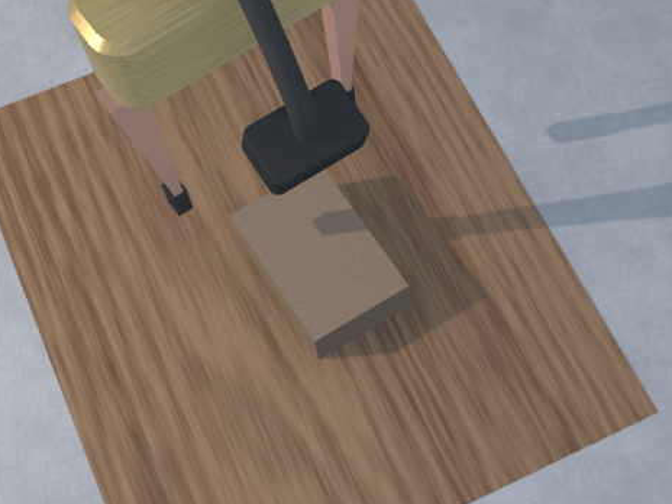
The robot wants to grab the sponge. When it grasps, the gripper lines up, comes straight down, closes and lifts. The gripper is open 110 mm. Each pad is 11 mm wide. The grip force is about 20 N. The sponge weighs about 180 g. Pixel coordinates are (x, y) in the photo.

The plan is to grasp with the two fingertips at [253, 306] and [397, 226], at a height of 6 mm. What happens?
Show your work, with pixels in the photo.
Way in: clear.
The fingers overlap it by 24 mm from their tips.
Width at the pads: 69 mm
Once gripped, the pads press on it head-on.
Weight: about 180 g
Center of mass: [320, 260], 2 mm horizontally from the middle of where it's gripped
The pads can hold that.
Answer: It's held firmly, and lifts cleanly.
